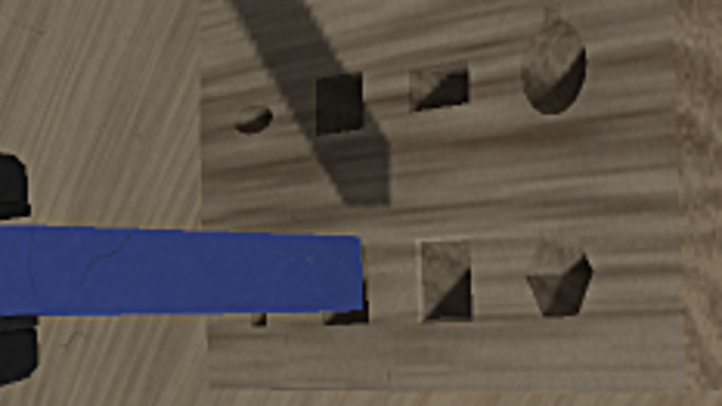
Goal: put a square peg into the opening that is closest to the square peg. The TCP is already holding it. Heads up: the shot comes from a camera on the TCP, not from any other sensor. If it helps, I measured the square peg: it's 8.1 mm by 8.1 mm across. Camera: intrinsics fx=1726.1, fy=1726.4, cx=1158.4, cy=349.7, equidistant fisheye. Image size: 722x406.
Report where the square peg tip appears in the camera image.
(337, 274)
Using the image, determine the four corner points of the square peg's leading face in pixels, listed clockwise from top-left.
(312, 240), (361, 236), (362, 309), (313, 312)
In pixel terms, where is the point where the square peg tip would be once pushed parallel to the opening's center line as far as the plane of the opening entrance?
(440, 270)
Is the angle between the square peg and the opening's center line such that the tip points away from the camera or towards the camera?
away
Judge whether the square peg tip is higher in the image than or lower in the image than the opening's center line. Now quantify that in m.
0.0011 m higher
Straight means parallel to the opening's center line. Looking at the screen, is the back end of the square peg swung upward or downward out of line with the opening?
upward
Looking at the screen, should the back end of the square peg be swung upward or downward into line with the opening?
downward
